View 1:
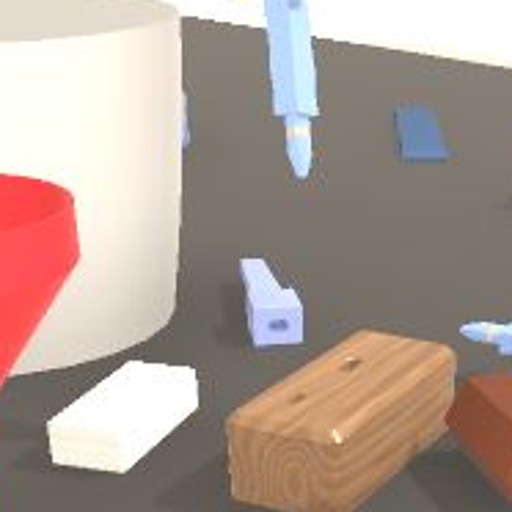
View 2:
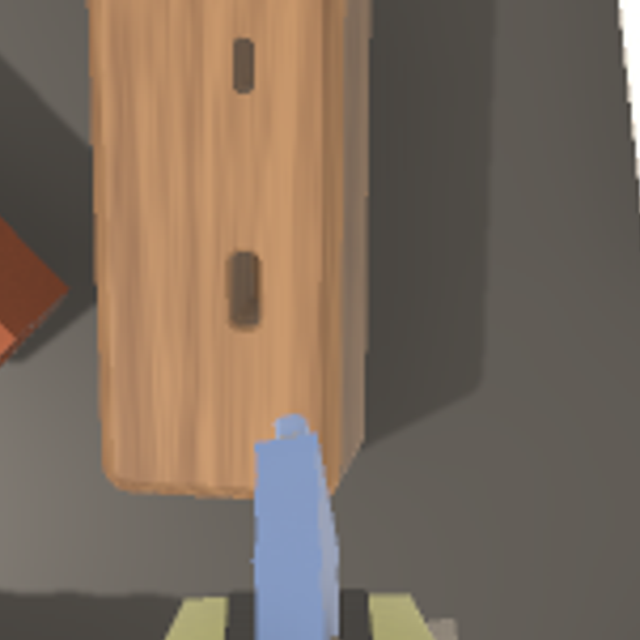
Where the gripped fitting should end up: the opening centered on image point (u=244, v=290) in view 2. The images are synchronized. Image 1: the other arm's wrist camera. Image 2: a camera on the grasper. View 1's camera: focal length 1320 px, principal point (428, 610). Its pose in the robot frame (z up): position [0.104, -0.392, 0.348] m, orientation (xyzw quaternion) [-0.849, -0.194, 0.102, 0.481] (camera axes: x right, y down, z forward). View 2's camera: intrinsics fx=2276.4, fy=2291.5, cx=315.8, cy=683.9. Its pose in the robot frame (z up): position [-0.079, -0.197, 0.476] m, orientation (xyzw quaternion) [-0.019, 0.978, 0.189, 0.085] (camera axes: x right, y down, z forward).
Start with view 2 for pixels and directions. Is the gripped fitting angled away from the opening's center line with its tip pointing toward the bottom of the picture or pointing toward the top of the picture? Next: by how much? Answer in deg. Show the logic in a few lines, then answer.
Tip at (296, 430)
30 mm back along its center line: (299, 609)
If it were straight, that would be at (225, 533)
The difference has a component of 76.8 px toward the bottom of the picture
At about 12.17 px/mm, that's 76.8 / 12.17 = 6.3 mm
Its rear end leans asin(6.3 / 30) = 12° that way, so its tip points toward the top of the picture
=> Up, 12 degrees
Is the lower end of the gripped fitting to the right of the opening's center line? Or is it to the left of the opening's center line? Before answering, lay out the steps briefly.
Tip at (296, 430), opening at (244, 290)
Gap along the axis ≈ 38.6 mm
Pushed straight in, it lands at (362, 332)
Its miss has a component of 118.3 px to the right
Scale that way ≈ 9.34 px/mm
Offset = 118.3 / 9.34 = 12.7 mm
=> Right
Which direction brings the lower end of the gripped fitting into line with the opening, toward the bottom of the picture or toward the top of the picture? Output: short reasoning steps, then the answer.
Tip at (296, 430), opening at (244, 290)
Gap along the axis ≈ 38.6 mm
Pushed straight in, it lands at (362, 332)
Its miss has a component of 36.7 px toward the bottom of the picture
Scale that way ≈ 9.44 px/mm
Offset = 36.7 / 9.44 = 3.9 mm
=> Up
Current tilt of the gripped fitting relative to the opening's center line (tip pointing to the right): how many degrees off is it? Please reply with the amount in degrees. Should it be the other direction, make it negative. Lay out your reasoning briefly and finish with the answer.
Tip at (296, 430)
30 mm back along its center line: (299, 609)
If it were straight, that would be at (225, 533)
The difference has a component of 70.4 px to the right
At about 12.55 px/mm, that's 70.4 / 12.55 = 5.6 mm
Its rear end leans asin(5.6 / 30) = 11° that way, so its tip points to the left
=> -11
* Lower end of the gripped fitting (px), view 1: (302, 176)
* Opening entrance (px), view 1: (349, 364)
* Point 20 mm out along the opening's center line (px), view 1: (347, 275)
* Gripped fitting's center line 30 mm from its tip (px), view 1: (288, 25)
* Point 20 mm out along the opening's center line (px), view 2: (203, 334)
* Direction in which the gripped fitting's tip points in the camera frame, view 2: [-0.02, -0.56, 0.83]
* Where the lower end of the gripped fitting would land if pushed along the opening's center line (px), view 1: (308, 349)
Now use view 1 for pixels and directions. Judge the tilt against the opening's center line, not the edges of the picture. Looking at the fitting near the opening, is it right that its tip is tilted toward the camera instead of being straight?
Yes
